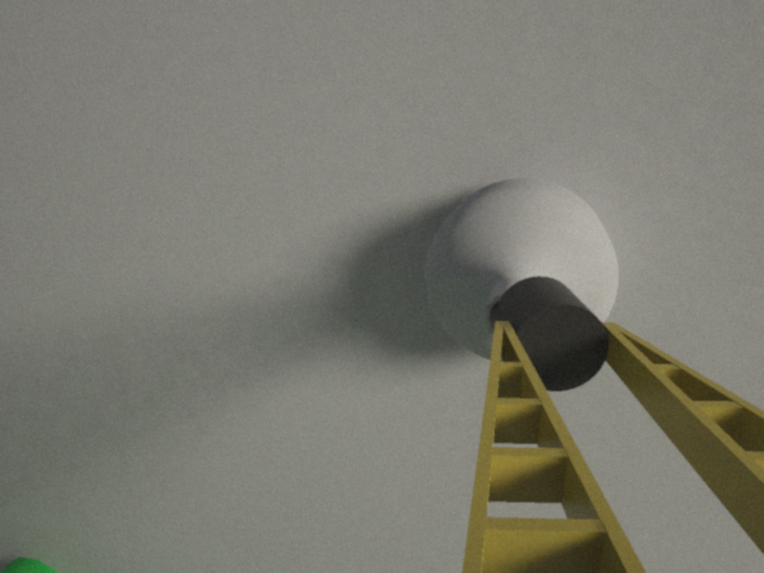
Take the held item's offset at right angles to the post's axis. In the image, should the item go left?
Yes
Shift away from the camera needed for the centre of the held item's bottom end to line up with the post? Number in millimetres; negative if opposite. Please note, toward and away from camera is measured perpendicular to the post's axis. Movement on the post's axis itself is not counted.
4.2
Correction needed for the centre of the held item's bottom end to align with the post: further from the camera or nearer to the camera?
further
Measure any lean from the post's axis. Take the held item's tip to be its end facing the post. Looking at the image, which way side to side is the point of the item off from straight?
Left
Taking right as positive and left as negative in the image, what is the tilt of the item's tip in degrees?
-14°
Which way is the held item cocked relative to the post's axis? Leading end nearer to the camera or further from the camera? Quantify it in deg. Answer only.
0 degrees
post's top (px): (511, 318)
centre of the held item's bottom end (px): (536, 314)
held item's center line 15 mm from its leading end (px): (552, 338)
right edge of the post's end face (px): (538, 320)
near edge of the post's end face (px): (513, 293)
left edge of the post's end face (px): (484, 315)
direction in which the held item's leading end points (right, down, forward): [0.03, -0.31, 0.95]
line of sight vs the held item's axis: 26 degrees
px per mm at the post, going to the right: 3.8
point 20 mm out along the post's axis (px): (506, 348)
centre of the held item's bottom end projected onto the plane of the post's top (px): (536, 305)
